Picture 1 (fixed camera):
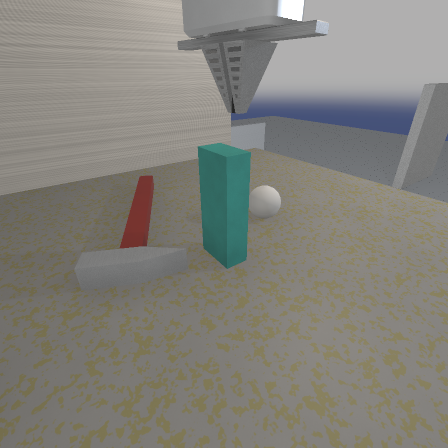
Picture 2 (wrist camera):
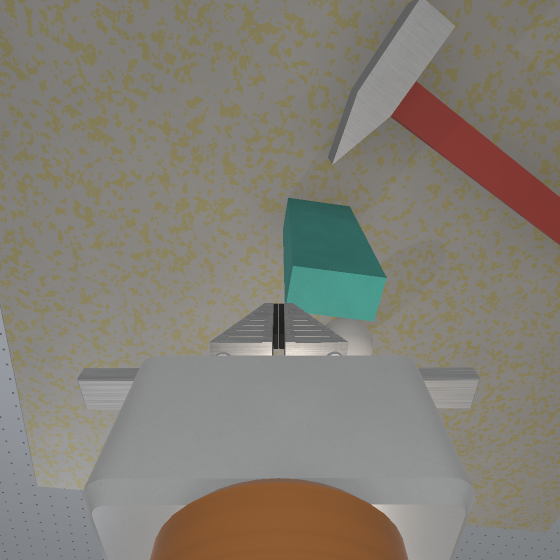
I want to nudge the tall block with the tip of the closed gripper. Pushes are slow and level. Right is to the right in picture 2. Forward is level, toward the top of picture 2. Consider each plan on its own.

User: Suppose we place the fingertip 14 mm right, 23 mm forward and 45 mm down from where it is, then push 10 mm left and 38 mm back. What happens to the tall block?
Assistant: It starts to tip over.

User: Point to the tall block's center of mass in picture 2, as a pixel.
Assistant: (323, 248)

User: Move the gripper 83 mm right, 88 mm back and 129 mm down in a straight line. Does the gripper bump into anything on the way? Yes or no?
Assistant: Yes

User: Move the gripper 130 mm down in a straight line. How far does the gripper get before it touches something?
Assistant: About 36 mm

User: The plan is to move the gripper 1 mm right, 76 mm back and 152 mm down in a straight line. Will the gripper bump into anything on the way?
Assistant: Yes.
